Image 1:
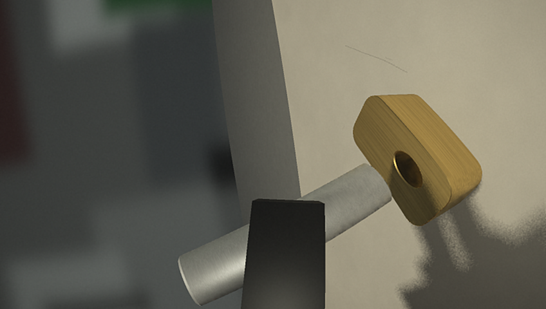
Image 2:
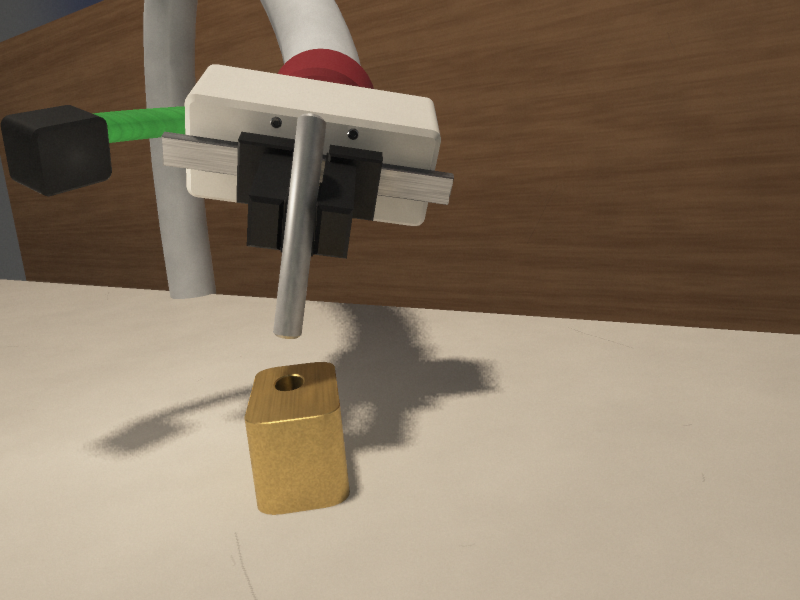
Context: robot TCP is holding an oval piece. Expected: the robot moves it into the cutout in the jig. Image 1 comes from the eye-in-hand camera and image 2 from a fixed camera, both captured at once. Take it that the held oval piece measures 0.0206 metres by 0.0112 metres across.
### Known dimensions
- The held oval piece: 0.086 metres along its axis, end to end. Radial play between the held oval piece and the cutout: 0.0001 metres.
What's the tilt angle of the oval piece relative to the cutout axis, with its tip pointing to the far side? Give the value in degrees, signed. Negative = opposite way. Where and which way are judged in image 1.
-9
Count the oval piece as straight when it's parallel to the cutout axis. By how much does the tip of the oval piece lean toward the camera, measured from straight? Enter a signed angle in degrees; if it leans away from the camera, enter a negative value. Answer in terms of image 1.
9°
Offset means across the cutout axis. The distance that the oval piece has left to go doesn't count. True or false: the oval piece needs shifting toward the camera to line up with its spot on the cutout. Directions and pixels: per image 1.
True
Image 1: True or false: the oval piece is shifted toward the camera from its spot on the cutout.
False
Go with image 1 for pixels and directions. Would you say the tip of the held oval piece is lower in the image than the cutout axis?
yes
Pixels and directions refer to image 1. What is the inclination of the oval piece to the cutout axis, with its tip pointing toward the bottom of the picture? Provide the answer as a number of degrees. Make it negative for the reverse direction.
-12
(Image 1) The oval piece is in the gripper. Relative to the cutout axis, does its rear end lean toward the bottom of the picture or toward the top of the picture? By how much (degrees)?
down, 12°
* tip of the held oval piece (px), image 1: [378, 180]
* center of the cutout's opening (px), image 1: [407, 169]
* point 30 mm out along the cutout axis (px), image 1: [360, 184]
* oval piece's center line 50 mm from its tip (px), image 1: [275, 240]
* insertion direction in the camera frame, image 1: [0.92, -0.17, 0.35]
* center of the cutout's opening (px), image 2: [289, 382]
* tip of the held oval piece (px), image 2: [287, 336]
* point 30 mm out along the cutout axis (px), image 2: [279, 309]
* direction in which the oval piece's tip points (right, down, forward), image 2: [-0.12, 0.99, 0.06]
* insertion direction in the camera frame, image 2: [0.09, 0.97, 0.21]
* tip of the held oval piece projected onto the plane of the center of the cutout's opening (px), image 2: [292, 381]
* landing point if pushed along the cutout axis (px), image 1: [406, 171]
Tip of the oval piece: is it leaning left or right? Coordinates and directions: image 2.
Left.
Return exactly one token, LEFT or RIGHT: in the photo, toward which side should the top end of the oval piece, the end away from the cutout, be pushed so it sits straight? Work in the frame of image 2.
LEFT
